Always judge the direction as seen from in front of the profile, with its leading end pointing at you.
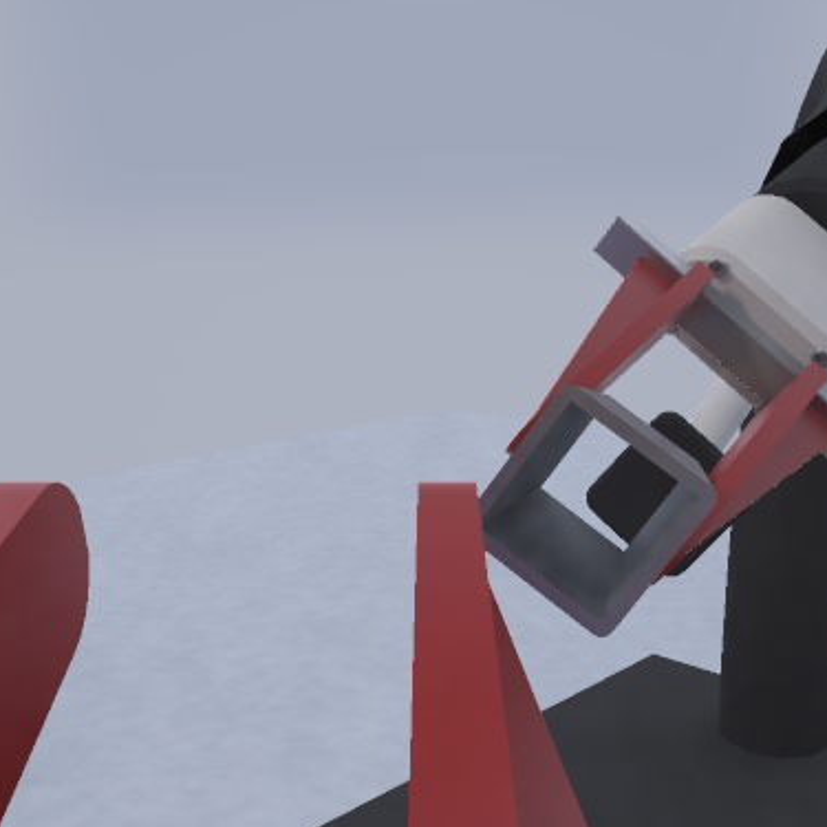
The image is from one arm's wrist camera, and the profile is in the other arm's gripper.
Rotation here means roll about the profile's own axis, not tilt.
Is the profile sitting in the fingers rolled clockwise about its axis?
No

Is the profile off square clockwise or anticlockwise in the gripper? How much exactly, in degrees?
Anticlockwise, 5 deg
